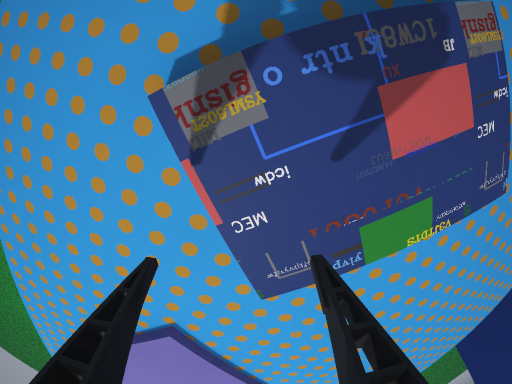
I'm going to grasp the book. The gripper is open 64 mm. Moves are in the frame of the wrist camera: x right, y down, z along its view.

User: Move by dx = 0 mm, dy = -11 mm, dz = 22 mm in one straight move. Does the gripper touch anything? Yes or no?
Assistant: No

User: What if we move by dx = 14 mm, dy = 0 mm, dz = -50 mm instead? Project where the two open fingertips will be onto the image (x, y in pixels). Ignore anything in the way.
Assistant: [136, 318] and [404, 305]

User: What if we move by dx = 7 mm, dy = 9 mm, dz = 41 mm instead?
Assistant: [195, 258] and [306, 255]

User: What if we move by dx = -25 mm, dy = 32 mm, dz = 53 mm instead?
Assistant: [155, 283] and [250, 285]

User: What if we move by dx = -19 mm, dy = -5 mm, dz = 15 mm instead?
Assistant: [133, 241] and [261, 241]
